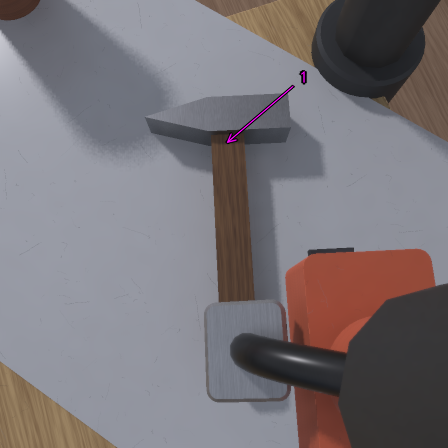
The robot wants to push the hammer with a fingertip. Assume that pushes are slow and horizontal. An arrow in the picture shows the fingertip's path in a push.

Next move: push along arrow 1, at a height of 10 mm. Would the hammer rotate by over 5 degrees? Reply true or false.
true
